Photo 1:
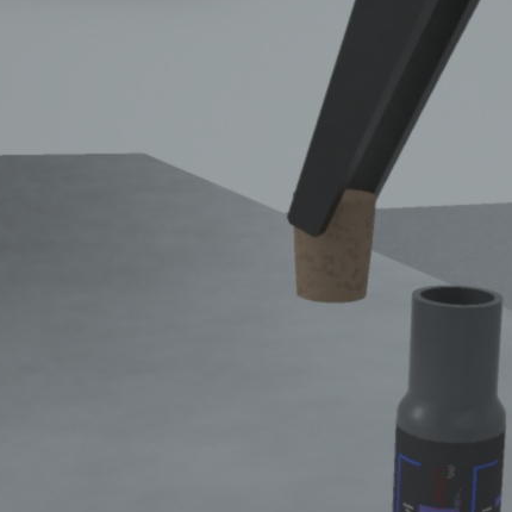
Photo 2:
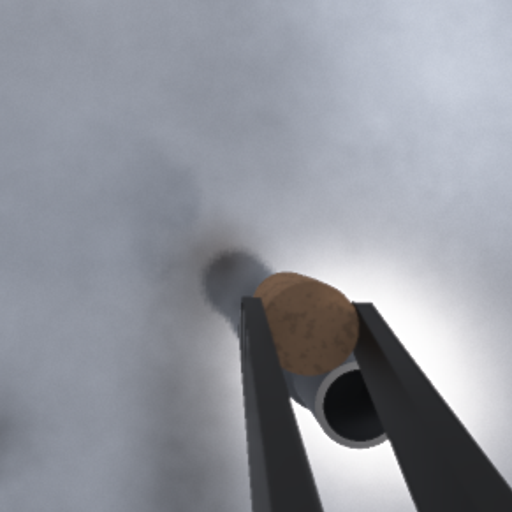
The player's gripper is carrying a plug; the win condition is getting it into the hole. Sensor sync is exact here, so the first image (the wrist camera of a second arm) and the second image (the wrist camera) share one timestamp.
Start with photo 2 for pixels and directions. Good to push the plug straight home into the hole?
No. Shift the plug 23.5 mm right and 31.0 mm down in the image. Then push it straight in.

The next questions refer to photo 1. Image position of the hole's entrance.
(457, 295)

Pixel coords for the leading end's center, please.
(331, 294)

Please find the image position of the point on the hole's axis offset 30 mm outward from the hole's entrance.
(462, 197)

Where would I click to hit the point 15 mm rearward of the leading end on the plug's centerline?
(333, 243)

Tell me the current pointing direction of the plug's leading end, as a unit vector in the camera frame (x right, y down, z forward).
[-0.06, 0.98, 0.21]

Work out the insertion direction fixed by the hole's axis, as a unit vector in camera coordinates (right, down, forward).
[-0.05, 0.98, 0.20]

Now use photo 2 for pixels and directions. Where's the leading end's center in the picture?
(286, 305)

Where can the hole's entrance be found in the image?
(360, 405)

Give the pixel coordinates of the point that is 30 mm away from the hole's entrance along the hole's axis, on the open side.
(401, 449)

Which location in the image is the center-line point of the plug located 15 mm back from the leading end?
(297, 316)

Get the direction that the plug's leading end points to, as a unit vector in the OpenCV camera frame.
[0.03, -0.10, 0.99]

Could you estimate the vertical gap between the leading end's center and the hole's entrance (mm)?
1.9

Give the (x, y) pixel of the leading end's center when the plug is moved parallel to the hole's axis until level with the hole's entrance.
(284, 304)

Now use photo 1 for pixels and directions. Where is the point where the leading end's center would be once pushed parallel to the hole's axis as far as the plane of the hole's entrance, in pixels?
(331, 300)
